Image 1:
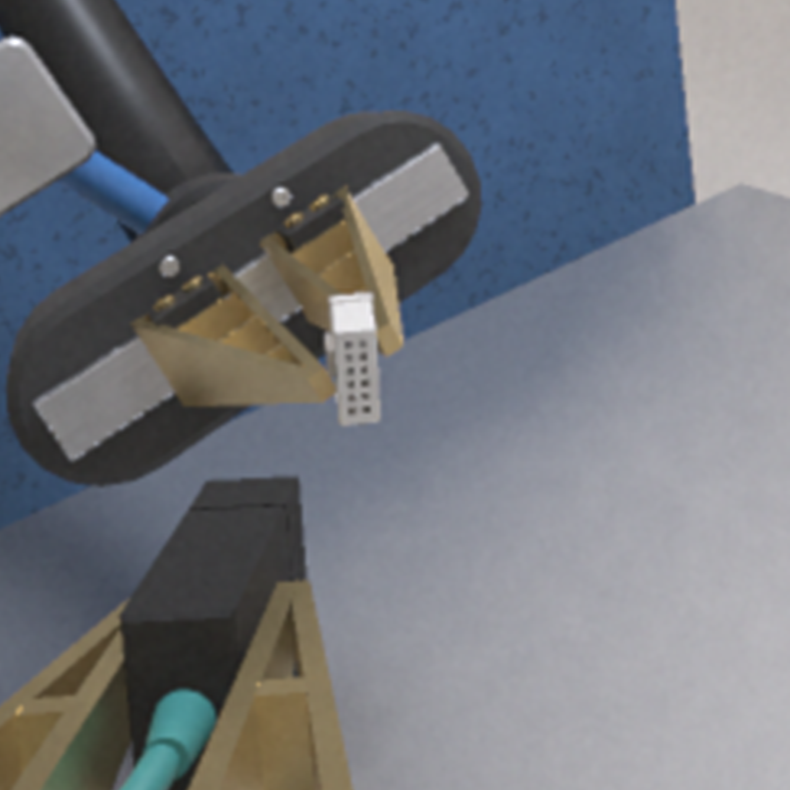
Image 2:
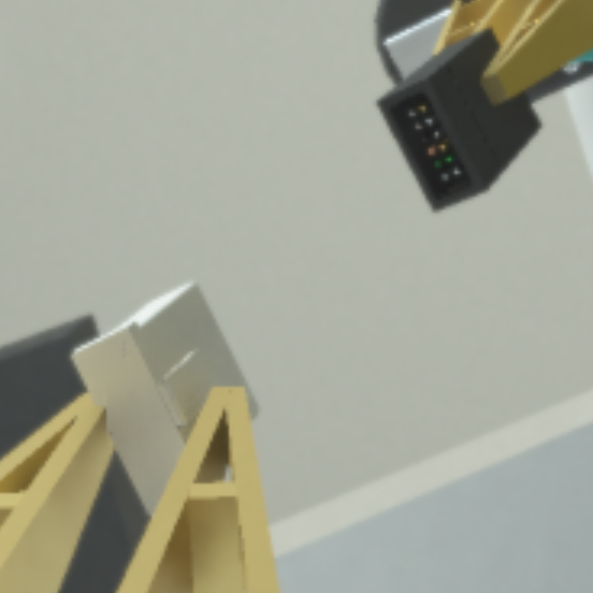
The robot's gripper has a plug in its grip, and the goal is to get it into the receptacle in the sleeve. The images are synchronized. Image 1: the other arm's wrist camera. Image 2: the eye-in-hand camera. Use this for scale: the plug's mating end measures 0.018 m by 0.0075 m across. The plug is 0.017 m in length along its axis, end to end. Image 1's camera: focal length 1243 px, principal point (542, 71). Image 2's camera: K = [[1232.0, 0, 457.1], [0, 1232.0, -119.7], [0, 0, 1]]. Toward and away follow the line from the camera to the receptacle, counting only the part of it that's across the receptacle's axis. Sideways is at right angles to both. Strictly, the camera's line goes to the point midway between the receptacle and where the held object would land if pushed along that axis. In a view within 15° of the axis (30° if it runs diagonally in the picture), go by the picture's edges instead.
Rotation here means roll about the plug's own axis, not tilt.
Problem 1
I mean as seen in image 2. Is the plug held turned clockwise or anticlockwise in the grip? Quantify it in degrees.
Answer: anticlockwise, 26°
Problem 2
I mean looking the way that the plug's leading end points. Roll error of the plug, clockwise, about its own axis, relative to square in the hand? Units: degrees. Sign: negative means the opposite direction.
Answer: -26
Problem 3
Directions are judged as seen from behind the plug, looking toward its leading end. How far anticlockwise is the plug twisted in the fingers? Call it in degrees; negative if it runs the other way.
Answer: +26
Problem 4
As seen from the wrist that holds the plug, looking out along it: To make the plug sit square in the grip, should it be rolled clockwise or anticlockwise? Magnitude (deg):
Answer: clockwise, 26°
